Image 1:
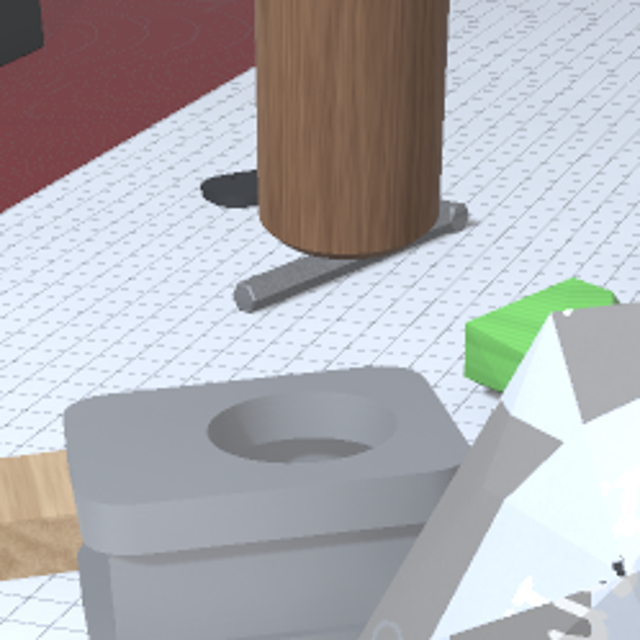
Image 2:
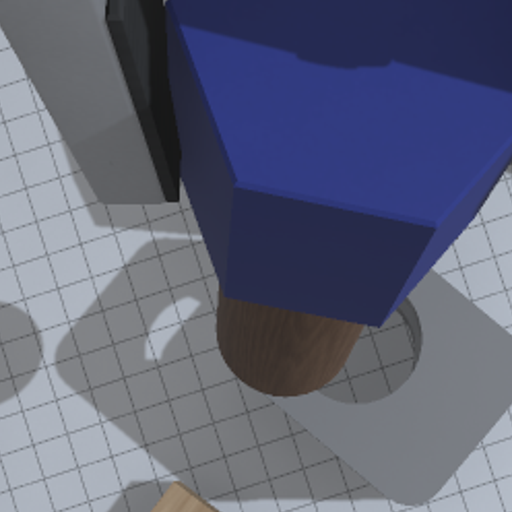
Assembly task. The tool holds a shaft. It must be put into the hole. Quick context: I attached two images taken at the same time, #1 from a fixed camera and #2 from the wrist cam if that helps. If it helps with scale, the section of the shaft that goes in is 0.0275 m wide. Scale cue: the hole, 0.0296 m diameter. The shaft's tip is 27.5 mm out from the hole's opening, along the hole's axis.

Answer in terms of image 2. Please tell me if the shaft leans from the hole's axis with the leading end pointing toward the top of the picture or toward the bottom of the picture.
Down
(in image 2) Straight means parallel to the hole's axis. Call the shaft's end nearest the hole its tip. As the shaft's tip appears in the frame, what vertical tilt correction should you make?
Tip tilted up
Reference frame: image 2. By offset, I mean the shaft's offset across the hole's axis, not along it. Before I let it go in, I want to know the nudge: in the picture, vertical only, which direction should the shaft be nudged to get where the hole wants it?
Up
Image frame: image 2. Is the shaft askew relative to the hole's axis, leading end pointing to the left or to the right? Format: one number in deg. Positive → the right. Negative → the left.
-7
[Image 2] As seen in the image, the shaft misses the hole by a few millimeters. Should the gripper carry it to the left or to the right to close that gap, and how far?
To the right, 14.7 mm
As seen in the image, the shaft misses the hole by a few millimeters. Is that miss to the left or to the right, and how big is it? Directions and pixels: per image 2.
To the left, 14.7 mm
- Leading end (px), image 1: (348, 223)
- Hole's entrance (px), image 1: (302, 425)
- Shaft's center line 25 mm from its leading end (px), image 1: (351, 61)
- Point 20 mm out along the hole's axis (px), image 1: (297, 299)
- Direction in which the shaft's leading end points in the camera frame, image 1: [0.04, 0.73, 0.68]
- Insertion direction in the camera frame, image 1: [0.06, 0.85, 0.53]
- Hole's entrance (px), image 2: (356, 338)
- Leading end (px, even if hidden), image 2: (284, 332)
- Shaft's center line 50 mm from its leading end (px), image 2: (306, 252)
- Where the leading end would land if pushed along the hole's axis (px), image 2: (290, 346)
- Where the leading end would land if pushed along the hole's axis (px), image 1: (352, 394)
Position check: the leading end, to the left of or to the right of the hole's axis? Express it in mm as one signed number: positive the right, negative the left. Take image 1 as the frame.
+8.1
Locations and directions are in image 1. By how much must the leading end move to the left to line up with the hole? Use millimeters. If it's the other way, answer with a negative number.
+8.1
